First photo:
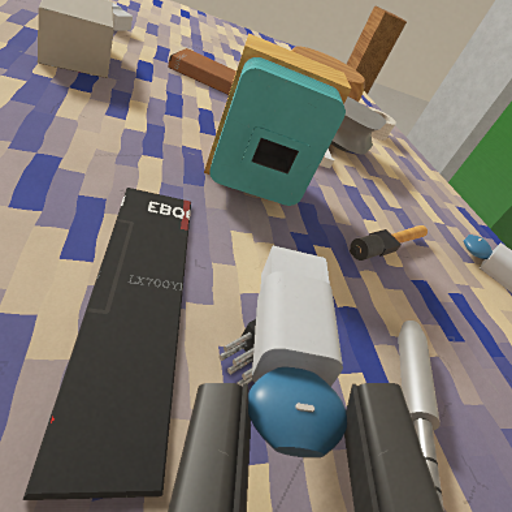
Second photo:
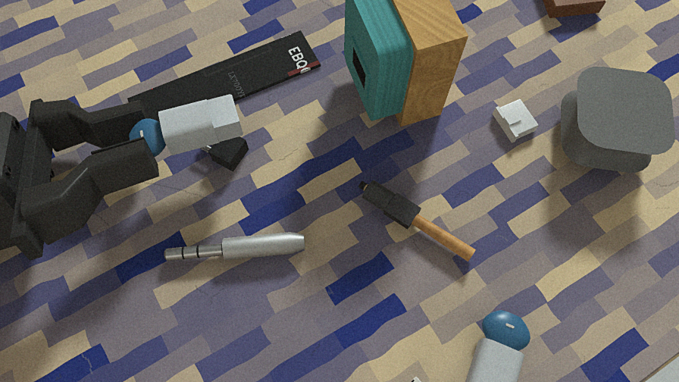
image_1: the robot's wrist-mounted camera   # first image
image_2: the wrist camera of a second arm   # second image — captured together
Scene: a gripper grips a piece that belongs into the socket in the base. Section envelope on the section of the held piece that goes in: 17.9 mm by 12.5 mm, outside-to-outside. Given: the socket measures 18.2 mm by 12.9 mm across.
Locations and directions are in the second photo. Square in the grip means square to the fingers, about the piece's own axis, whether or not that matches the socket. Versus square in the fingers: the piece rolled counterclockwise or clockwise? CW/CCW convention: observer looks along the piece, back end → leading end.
clockwise
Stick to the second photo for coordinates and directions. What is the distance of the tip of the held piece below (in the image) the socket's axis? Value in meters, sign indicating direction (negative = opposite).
0.0058
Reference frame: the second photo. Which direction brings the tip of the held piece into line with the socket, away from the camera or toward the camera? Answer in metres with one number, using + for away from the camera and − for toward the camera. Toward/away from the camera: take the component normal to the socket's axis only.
0.0038
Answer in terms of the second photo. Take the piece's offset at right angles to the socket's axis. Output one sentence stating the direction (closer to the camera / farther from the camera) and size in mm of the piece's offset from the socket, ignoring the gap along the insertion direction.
The piece is 3.8 mm closer to the camera.
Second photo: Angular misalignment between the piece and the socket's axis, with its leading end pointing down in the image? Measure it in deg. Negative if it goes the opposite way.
1.3
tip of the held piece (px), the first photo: (293, 264)
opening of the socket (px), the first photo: (274, 156)
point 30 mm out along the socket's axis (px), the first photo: (274, 192)
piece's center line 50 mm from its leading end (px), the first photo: (298, 430)
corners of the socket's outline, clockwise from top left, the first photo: (261, 138), (297, 151), (287, 173), (252, 161)
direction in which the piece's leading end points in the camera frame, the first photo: [0.01, -0.56, 0.83]
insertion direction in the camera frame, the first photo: [0.00, -0.58, 0.82]
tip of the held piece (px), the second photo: (237, 114)
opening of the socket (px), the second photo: (358, 68)
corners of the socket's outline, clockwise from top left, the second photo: (353, 47), (365, 74), (364, 88), (352, 62)
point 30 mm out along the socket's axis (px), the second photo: (305, 83)
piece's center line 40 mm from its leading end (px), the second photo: (159, 135)
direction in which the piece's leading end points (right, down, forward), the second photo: [0.95, -0.28, 0.14]
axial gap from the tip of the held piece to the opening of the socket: 0.0686 m
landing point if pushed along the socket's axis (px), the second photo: (363, 78)
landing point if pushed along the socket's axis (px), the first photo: (288, 161)
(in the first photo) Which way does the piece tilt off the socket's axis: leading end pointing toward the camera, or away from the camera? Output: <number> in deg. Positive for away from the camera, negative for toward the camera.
1.2
